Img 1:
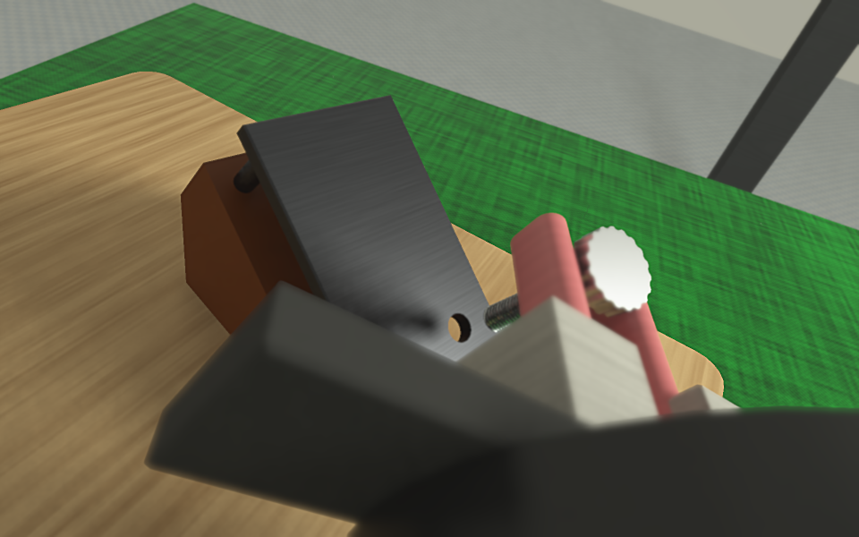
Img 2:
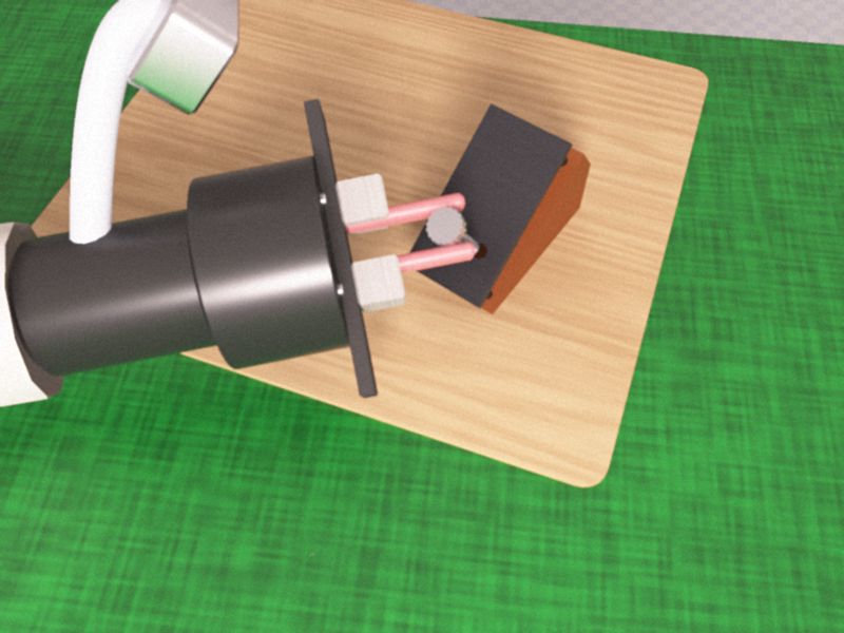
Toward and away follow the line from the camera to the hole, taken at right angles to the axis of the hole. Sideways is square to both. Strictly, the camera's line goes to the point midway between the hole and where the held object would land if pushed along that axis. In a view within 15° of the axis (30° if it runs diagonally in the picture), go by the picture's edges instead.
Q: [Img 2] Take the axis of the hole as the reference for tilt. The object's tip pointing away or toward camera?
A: toward

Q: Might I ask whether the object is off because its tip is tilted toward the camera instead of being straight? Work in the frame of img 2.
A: Yes

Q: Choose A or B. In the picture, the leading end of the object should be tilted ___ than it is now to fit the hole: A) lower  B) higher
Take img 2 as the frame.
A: B
